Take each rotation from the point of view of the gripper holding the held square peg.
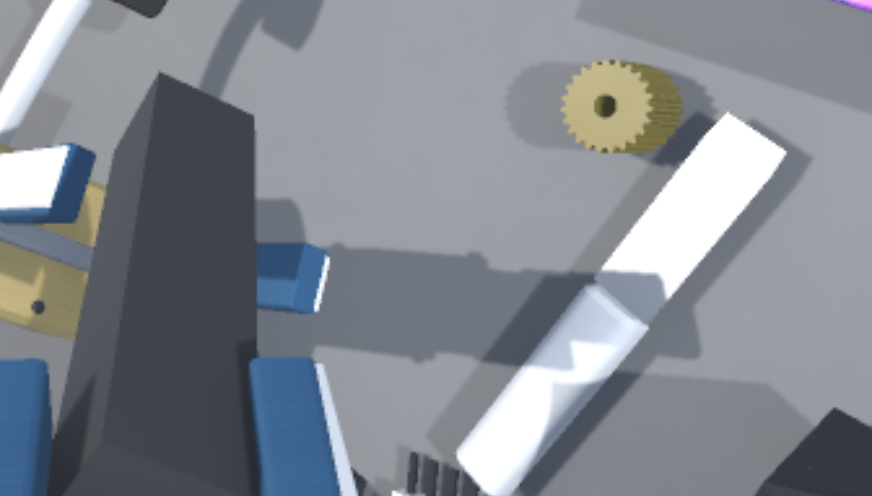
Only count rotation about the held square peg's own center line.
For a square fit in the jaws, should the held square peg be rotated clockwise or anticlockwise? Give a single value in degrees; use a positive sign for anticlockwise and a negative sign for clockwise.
+26
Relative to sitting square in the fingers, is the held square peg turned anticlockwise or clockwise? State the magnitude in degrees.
clockwise, 26°
